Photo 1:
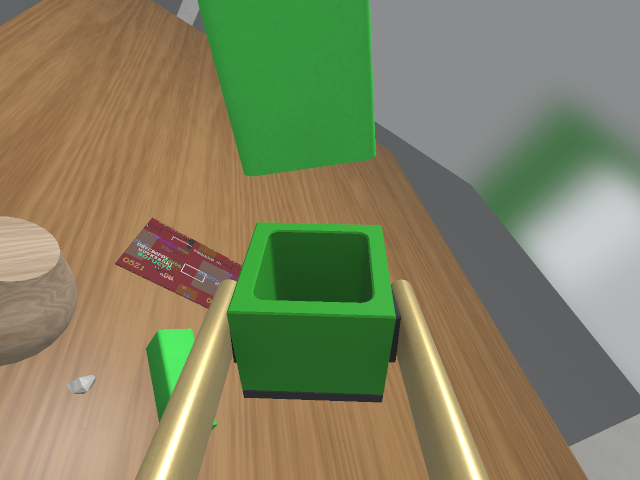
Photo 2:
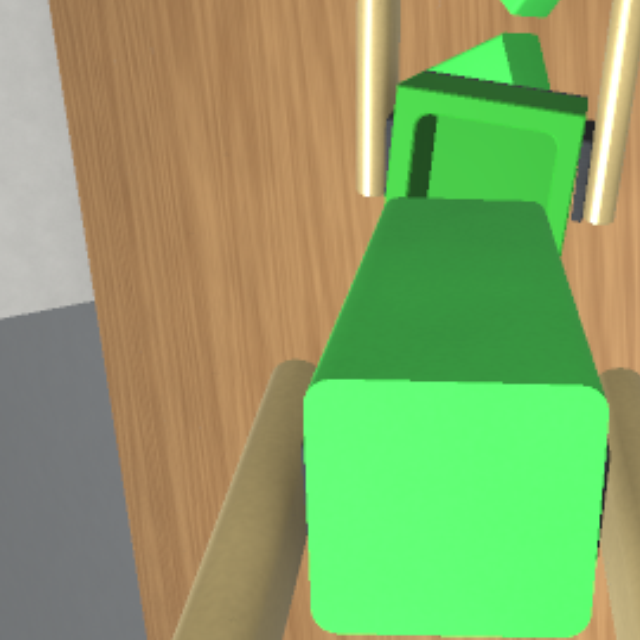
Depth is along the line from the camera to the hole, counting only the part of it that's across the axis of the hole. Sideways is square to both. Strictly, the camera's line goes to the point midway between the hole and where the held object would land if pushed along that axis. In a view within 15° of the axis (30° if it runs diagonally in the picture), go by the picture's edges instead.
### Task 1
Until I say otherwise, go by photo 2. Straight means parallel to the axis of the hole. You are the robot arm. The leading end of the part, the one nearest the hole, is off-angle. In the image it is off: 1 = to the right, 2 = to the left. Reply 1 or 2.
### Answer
2
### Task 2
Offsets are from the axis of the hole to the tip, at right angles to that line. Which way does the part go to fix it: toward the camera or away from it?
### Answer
Toward the camera, 7.4 mm.
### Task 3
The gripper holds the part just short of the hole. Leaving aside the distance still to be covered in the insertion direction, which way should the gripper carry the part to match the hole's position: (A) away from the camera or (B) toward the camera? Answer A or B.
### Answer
B
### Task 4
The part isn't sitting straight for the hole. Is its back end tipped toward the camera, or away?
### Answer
Toward
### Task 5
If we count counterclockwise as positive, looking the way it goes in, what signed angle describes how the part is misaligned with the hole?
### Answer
6°
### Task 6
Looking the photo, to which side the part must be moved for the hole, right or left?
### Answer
Left
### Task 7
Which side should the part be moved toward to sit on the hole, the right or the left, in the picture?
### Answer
left
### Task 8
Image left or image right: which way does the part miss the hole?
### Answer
Image right
